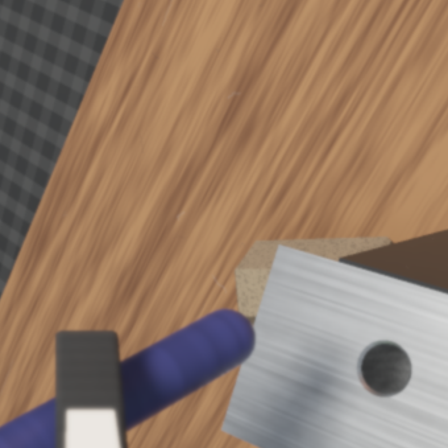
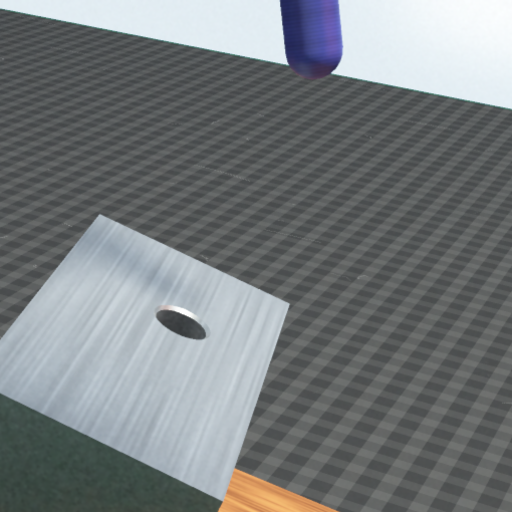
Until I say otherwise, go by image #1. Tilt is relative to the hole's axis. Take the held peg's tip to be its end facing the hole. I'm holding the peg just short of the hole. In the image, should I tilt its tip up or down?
Down
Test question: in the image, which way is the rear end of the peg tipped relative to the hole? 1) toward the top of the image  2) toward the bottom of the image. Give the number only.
2
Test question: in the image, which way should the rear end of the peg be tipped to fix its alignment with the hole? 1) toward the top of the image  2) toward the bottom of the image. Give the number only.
1
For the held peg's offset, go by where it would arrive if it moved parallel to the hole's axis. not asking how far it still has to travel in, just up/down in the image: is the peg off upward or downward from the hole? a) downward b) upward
b
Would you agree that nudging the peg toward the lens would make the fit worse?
No
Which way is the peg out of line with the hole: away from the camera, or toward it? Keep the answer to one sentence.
It is out of line away from the camera.
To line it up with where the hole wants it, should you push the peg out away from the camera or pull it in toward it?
Pull in
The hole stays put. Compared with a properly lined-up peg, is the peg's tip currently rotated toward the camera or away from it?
The tip is rotated 15° toward the camera.
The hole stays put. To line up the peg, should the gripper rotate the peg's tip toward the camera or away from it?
Rotate the tip 15° away from the camera.
